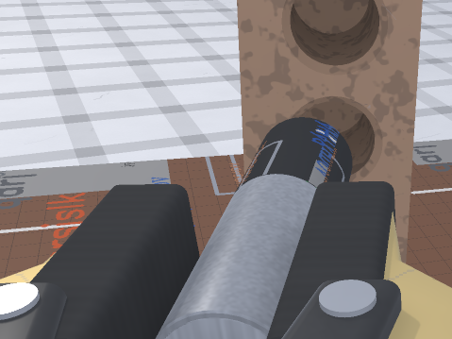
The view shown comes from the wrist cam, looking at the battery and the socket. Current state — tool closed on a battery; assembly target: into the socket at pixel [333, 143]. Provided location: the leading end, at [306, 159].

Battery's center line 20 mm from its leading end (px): [282, 222]
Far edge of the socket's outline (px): [335, 181]
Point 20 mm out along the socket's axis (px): [337, 187]
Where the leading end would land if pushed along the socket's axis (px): [306, 105]
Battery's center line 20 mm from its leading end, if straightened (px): [306, 218]
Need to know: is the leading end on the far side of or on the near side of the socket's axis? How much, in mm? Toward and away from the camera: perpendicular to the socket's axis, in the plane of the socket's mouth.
7.7 mm to the near side
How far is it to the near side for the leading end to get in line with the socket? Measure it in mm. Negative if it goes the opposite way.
-7.7
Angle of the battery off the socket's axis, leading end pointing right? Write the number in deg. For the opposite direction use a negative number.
+9
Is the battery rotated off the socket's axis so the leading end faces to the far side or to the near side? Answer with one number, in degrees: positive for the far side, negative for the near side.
-1
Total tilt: 9°
